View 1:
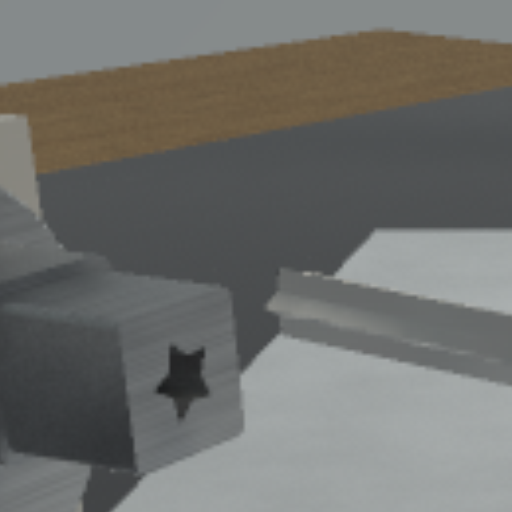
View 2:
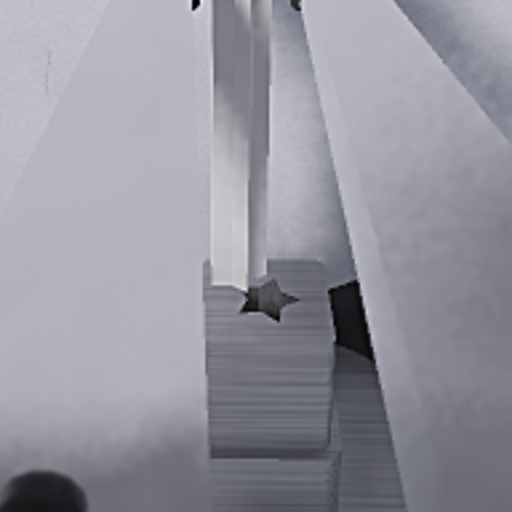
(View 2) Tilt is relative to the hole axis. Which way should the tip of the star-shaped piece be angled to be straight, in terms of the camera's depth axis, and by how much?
Away from the camera, 4°

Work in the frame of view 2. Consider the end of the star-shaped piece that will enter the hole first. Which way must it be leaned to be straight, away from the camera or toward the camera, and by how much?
Away from the camera, 4°

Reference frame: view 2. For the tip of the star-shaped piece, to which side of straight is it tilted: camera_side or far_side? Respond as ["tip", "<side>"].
["tip", "camera_side"]

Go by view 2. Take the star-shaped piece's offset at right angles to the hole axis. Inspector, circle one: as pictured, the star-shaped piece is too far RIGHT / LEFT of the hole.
Left

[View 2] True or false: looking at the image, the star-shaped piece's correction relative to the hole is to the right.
True

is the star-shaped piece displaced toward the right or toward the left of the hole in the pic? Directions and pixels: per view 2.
toward the left

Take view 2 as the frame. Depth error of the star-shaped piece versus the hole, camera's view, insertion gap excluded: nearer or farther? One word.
nearer

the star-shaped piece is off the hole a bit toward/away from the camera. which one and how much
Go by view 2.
toward, 11.8 mm

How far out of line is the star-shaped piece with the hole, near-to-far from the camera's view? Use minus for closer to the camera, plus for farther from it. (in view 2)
-11.8 mm
